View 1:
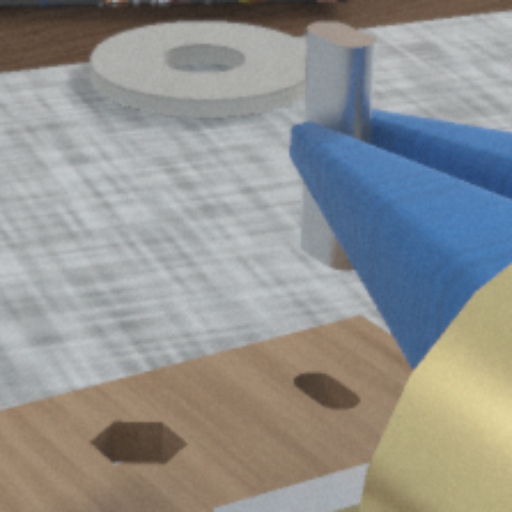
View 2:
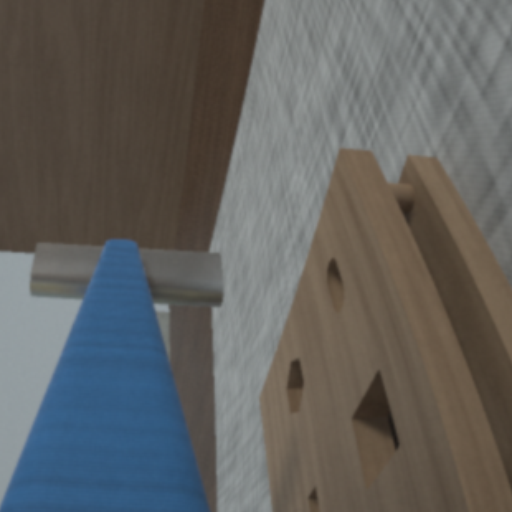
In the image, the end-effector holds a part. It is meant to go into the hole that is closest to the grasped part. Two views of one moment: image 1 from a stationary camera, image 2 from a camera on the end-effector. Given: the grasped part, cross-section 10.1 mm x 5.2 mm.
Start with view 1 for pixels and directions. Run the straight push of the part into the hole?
Yes. It's lined up and straight, so push it straight in.
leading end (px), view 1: (332, 254)
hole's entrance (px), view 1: (326, 390)
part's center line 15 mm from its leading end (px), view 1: (336, 144)
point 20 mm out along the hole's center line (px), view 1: (331, 250)
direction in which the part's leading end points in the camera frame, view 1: [0.05, 0.93, 0.37]
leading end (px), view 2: (219, 279)
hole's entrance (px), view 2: (335, 285)
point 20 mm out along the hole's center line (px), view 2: (216, 279)
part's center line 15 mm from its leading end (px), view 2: (125, 274)
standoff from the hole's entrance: 19 mm
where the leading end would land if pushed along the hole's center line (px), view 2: (335, 284)
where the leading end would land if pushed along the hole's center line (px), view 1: (326, 390)
